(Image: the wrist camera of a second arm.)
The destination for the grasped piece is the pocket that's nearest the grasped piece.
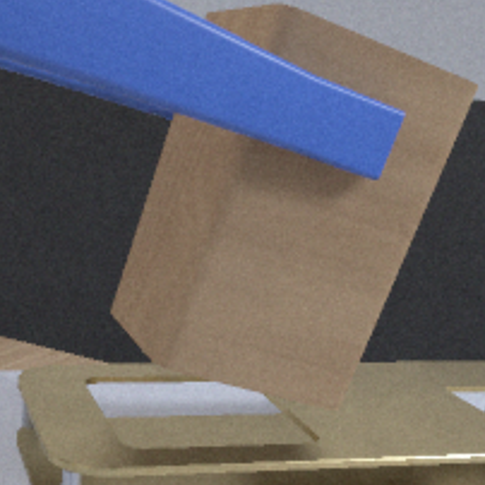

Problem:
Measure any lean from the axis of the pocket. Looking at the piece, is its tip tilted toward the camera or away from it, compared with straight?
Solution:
toward
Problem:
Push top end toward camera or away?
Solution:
toward
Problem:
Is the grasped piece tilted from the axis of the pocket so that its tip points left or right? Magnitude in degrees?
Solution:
13.3° left
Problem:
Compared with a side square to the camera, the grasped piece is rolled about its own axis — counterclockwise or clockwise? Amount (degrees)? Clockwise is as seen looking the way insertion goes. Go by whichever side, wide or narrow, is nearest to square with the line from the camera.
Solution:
25.1° counterclockwise
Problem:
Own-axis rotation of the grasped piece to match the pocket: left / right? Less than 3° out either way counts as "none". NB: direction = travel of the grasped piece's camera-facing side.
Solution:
none
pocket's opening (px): (194, 407)
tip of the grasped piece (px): (218, 358)
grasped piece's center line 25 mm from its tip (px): (250, 273)
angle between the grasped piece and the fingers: 90.0°
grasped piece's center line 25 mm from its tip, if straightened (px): (229, 270)
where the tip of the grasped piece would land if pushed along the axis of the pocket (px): (212, 407)
